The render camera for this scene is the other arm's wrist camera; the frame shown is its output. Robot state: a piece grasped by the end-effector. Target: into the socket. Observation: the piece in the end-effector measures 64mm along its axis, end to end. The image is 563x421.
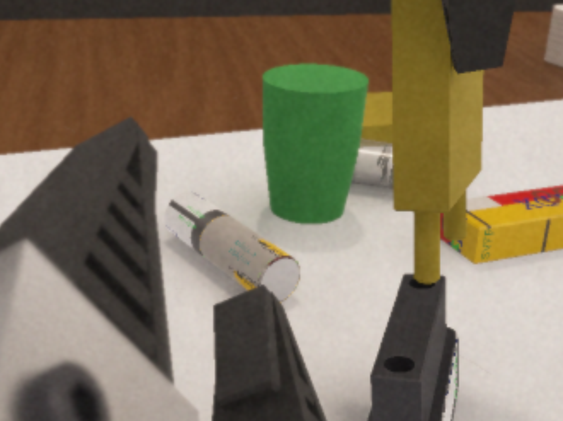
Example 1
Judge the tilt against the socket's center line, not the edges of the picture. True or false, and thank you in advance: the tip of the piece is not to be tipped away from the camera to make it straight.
False

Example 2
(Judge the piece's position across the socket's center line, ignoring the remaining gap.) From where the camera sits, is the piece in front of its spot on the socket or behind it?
in front

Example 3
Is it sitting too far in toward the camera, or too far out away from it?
Too far in toward the camera

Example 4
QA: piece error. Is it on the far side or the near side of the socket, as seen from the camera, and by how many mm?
Near side, 2 mm

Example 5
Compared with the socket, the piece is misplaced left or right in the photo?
Right
